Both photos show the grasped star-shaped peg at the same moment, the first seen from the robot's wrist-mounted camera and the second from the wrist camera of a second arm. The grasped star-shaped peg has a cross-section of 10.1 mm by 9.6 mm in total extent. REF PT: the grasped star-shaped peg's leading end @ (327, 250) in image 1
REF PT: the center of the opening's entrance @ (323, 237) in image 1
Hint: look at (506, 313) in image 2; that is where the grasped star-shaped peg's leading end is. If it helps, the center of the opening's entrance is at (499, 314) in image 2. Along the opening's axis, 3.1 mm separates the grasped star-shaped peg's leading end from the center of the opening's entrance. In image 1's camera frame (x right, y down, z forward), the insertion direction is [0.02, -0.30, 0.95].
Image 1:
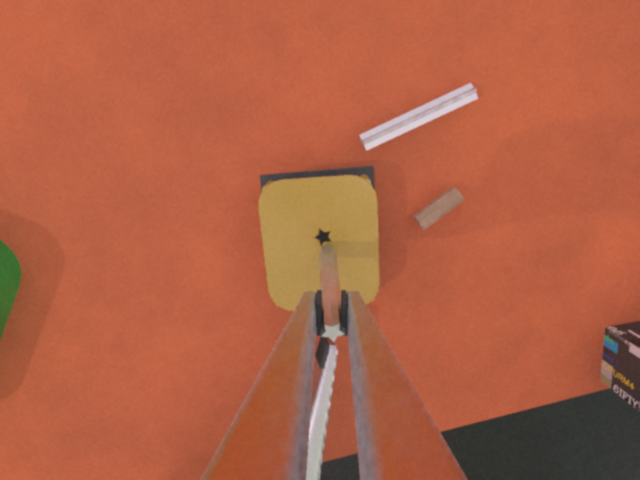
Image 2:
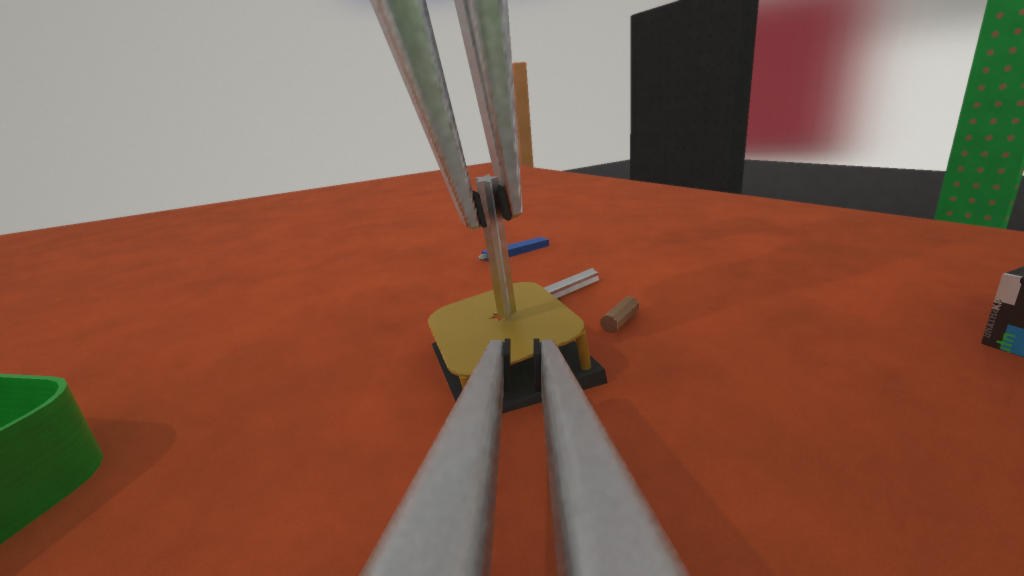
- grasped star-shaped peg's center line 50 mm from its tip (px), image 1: (330, 301)
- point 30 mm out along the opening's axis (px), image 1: (322, 254)
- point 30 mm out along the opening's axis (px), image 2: (486, 262)
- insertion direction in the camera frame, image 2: [0.20, 0.90, 0.39]
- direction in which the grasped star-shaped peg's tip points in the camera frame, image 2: [0.12, 0.84, 0.53]
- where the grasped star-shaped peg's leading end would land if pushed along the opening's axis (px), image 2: (507, 318)
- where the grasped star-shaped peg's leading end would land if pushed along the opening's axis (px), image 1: (327, 249)
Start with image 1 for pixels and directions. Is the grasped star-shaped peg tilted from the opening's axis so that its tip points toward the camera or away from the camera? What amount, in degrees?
toward, 10°
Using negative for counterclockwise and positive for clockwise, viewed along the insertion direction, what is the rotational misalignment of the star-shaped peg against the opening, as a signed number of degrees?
-20°
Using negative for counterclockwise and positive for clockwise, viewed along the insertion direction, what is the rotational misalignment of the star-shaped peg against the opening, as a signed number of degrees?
-20°
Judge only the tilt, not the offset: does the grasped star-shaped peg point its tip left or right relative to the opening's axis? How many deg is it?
left, 2°
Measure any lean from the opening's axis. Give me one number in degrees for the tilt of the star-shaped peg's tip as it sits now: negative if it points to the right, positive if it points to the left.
+2°
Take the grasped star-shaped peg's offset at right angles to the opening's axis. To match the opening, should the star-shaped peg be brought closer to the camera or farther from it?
Closer
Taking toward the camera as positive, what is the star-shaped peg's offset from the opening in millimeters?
-7 mm
